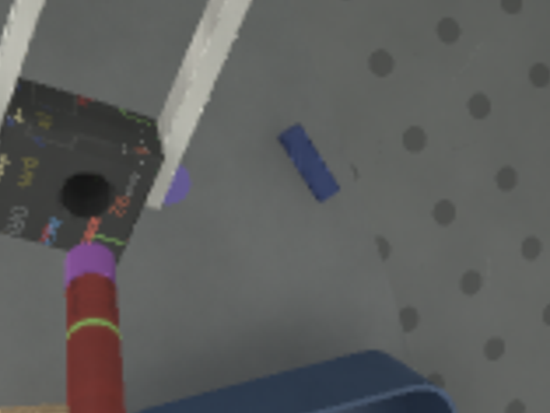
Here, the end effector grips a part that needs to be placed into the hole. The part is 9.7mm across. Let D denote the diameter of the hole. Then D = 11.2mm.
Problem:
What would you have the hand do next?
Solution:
Swing the part's back end 7 deg closer to the camera, pivoting on its leading end. Shift the part 2 mm closer to the camera. Then guide it straight in.
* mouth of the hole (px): (87, 197)
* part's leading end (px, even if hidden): (89, 259)
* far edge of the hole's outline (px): (88, 220)
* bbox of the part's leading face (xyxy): [70, 243, 109, 274]
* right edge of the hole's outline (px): (113, 196)
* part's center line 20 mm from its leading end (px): (92, 325)
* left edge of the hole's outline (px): (60, 199)
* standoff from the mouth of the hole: 23 mm
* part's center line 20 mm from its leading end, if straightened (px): (93, 315)
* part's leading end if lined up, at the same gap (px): (90, 251)
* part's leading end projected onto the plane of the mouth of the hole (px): (86, 204)
